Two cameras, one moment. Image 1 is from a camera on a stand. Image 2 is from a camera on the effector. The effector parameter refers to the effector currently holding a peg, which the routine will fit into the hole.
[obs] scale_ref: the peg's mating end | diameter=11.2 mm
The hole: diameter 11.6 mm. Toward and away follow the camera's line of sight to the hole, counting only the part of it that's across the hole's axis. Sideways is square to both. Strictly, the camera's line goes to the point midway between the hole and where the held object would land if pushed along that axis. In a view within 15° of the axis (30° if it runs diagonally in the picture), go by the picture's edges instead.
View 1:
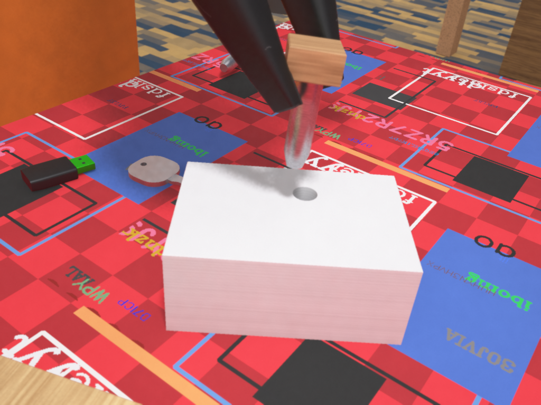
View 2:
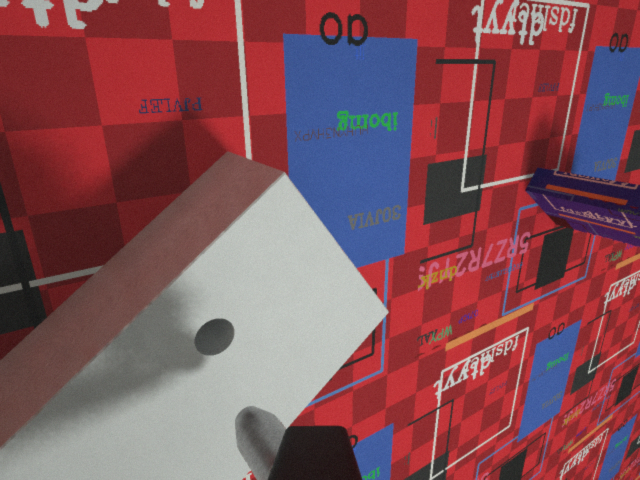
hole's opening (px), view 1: (305, 193)
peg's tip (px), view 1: (294, 165)
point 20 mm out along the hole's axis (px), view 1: (309, 156)
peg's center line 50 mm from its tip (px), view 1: (315, 48)
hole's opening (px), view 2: (215, 337)
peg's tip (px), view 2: (247, 419)
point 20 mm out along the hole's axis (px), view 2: (242, 376)
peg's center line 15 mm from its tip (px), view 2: (274, 455)
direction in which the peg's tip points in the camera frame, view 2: [-0.52, -0.18, 0.83]
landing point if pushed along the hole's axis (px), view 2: (219, 373)
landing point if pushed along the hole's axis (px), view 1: (289, 205)
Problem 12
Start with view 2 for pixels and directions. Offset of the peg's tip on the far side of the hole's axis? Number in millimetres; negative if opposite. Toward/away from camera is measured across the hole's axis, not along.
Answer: 11.4
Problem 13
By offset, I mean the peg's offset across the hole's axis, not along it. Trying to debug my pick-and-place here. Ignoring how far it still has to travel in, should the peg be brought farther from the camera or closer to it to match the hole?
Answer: Closer
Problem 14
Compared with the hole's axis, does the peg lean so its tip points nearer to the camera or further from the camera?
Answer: further
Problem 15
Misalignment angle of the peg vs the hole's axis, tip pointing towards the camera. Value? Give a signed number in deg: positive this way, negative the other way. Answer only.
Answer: -7
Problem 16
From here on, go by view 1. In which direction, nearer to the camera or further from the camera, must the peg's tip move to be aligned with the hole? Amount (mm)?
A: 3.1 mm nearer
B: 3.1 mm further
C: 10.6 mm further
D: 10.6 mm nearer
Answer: C
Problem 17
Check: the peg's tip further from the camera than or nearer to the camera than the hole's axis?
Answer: nearer
